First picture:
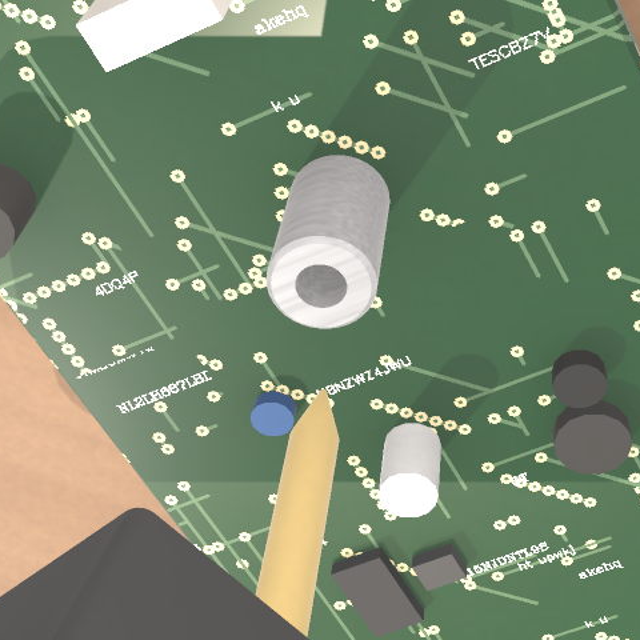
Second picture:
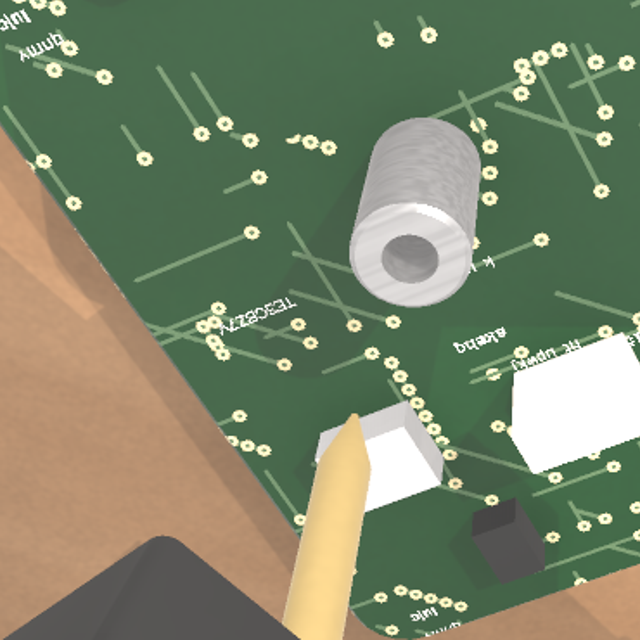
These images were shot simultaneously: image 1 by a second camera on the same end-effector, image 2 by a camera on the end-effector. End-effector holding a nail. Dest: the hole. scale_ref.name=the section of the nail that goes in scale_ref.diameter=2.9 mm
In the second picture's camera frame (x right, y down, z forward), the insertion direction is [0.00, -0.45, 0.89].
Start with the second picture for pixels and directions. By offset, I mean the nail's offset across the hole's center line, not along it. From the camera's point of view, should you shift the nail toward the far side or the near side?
The near side
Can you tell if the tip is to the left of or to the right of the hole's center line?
left
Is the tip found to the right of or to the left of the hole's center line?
left
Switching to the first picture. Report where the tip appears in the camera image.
[323, 391]
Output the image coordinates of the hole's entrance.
[321, 286]
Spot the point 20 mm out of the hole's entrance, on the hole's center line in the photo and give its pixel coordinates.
[279, 480]
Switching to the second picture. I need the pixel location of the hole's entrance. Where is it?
[410, 259]
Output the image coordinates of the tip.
[354, 416]
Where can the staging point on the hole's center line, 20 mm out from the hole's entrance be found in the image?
[374, 466]
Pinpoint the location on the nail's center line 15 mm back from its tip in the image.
[314, 621]
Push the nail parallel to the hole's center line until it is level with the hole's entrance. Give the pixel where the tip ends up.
[381, 279]
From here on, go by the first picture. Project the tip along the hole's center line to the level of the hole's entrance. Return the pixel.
[346, 267]
